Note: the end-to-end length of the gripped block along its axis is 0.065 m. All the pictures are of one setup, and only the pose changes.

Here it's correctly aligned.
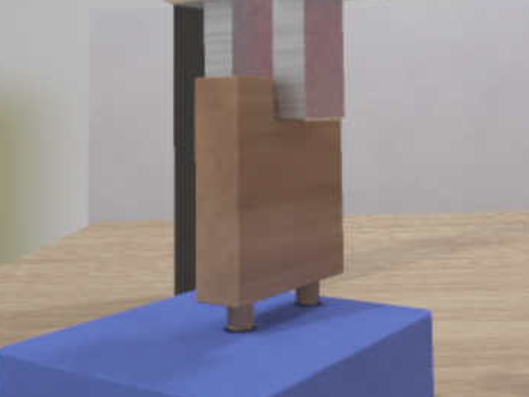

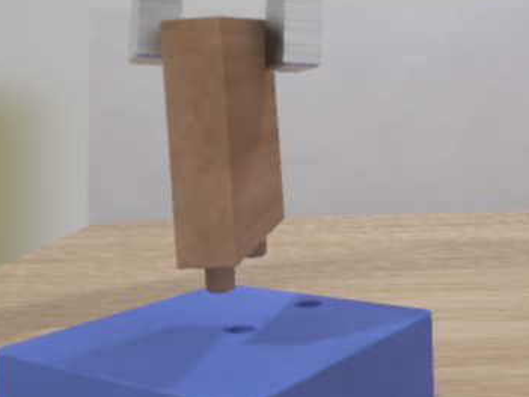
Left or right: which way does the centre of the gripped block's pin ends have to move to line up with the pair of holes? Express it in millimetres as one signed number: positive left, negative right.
-9.7
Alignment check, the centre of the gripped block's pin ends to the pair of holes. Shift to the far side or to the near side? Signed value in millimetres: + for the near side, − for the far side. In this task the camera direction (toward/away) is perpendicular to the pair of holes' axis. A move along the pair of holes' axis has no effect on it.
-14.1
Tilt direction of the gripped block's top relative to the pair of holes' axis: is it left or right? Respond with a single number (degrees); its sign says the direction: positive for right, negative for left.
-3
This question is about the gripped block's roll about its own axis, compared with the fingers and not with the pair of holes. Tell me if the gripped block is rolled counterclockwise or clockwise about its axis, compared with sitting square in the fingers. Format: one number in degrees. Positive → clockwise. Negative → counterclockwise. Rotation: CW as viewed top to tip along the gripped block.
+29
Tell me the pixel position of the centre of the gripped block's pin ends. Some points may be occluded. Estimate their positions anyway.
(238,271)
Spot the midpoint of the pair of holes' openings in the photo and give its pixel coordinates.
(275,315)

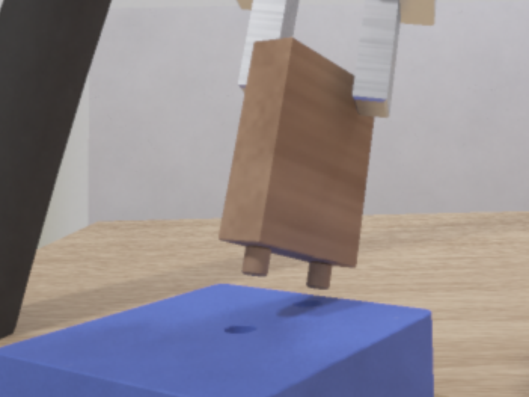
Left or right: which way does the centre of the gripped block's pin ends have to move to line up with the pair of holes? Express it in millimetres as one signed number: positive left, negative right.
+3.3
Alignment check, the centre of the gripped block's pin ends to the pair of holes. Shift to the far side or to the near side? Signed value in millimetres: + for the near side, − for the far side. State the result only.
+5.3
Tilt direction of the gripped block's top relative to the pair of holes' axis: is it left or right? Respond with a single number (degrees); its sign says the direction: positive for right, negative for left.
+10
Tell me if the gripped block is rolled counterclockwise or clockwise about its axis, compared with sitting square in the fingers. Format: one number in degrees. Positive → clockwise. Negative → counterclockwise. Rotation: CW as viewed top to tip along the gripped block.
+27
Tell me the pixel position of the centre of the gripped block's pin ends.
(287,282)
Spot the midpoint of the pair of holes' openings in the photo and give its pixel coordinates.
(275,315)
